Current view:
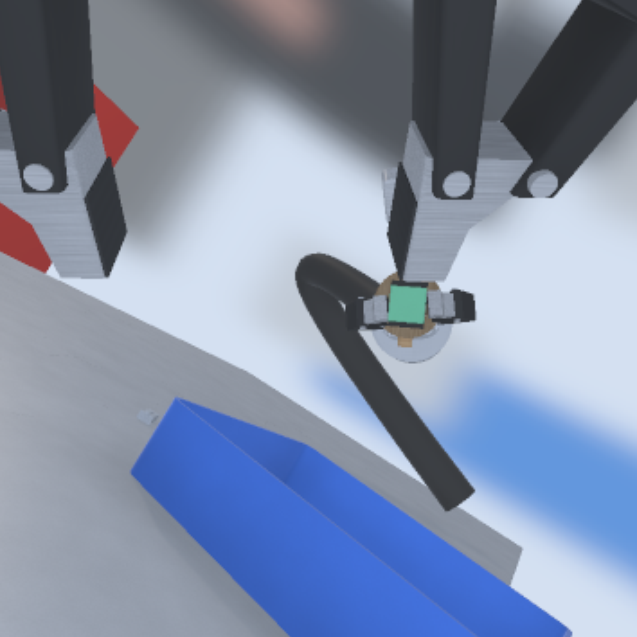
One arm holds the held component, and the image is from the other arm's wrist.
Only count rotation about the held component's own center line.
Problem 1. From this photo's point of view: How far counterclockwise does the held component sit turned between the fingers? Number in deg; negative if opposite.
-10

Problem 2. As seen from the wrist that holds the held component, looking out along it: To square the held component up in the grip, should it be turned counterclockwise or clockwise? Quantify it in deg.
Clockwise, 10°

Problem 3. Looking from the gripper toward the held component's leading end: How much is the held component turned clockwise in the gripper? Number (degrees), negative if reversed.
-10
